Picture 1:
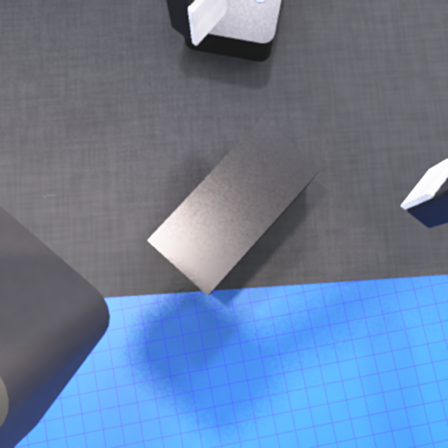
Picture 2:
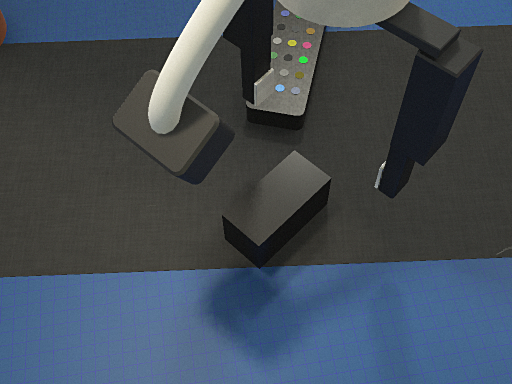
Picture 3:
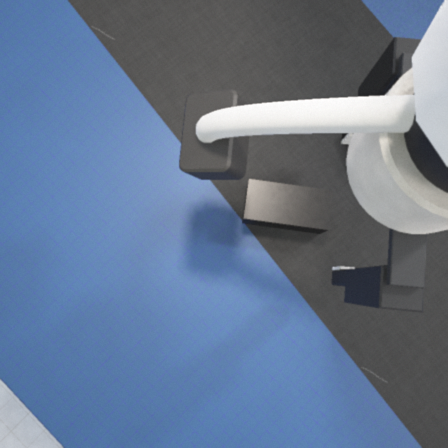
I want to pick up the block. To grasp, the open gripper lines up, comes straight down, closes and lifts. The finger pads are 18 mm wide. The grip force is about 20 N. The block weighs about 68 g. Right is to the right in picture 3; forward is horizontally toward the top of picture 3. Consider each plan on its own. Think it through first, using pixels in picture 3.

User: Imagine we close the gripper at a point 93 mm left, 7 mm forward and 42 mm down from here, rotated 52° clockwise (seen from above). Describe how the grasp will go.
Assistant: Open fingertips: (178, 234) and (273, 175)
Their height above the table: 11 mm
Way in: clear.
The fingers overlap it by 23 mm from their tips.
They only catch its edge, so the first finger pushes it aside.
Answer: A finger catches its edge, and pushes it aside.

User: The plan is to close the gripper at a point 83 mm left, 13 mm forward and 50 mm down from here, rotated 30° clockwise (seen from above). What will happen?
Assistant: Open fingertips: (205, 244) and (268, 155)
Their height above the table: 3 mm
Way in: clear.
The fingers overlap it by 31 mm from their tips.
They only catch its edge, so the first finger pushes it aside.
Answer: A finger catches its edge, and pushes it aside.
